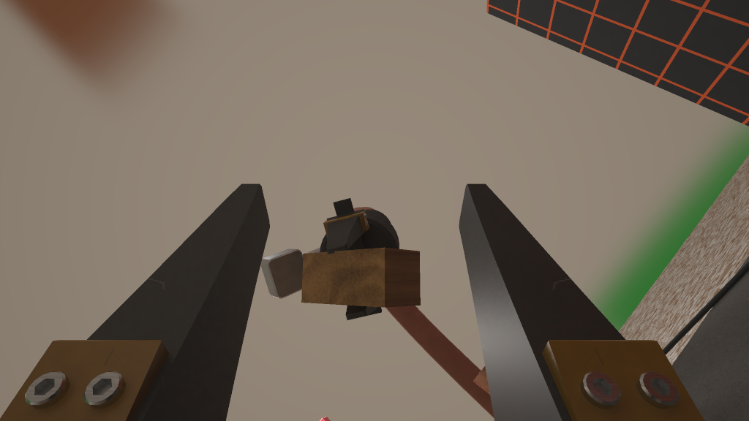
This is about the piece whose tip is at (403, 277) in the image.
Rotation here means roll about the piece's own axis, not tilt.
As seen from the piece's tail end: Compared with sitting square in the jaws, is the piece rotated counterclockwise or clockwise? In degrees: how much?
Counterclockwise, 23°

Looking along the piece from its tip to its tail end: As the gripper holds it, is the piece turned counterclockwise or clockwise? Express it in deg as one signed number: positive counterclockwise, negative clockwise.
-23

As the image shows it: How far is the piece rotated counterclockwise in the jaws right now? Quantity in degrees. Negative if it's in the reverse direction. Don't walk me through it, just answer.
-23

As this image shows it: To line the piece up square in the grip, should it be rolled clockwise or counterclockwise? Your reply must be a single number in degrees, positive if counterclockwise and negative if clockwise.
23
